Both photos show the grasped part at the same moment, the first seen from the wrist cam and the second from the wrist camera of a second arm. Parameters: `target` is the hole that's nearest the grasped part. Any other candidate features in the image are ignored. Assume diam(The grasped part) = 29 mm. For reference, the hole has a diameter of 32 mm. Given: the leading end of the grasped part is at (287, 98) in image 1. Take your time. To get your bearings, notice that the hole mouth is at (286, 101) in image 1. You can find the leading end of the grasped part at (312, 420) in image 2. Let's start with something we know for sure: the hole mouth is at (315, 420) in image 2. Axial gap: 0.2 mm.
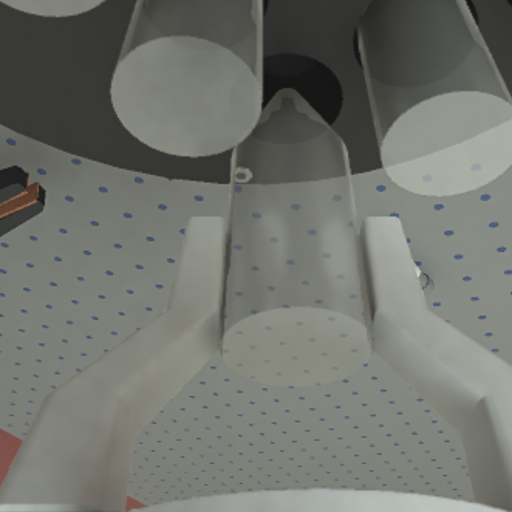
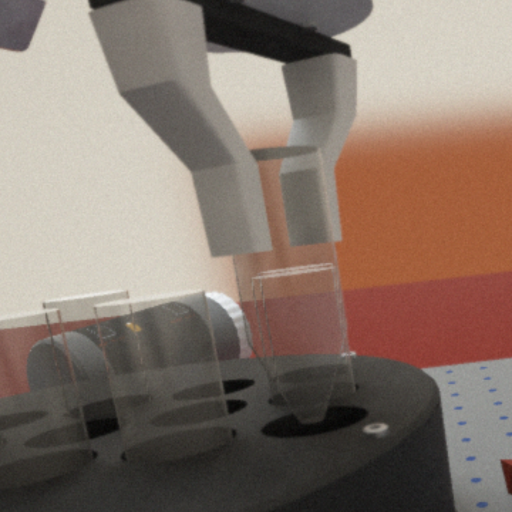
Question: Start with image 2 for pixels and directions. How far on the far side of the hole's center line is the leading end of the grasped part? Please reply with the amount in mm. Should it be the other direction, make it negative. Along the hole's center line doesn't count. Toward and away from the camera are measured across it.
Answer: 1
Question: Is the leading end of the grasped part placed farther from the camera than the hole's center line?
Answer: yes
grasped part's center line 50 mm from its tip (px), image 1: (292, 236)
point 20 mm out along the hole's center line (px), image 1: (287, 149)
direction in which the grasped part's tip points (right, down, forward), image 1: [0.00, -0.69, 0.72]
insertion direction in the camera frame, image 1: [0.00, -0.69, 0.72]
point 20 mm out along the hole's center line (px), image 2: (304, 355)
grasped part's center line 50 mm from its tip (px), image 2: (284, 253)
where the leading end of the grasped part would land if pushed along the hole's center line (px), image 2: (312, 420)
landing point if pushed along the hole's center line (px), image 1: (287, 98)
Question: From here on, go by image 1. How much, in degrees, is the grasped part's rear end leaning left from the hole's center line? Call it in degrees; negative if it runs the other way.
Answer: 0.0
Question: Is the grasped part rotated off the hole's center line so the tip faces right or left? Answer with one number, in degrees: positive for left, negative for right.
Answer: 0.0
